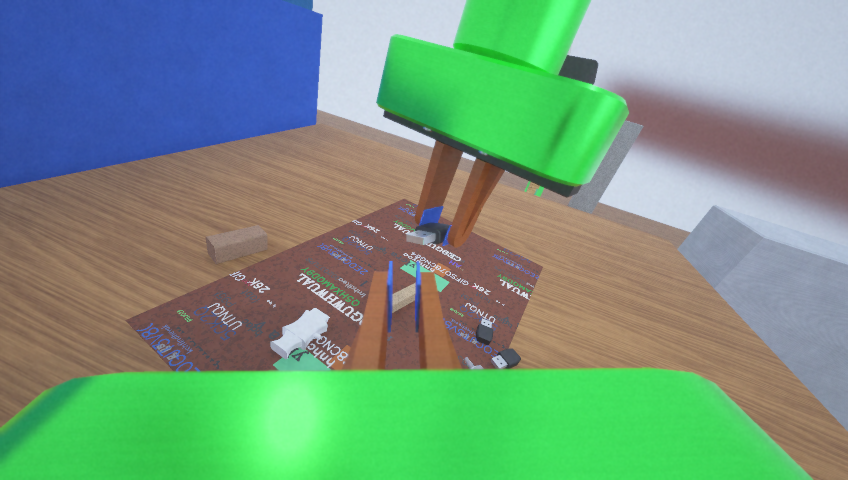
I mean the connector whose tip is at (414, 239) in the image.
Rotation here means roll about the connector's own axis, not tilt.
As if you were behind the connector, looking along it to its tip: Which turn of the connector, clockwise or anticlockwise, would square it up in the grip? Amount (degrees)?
19° anticlockwise
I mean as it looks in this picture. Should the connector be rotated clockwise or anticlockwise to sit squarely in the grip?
Clockwise
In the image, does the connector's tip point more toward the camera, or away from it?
Toward
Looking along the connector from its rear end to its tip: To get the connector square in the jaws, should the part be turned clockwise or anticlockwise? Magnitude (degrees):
19° anticlockwise
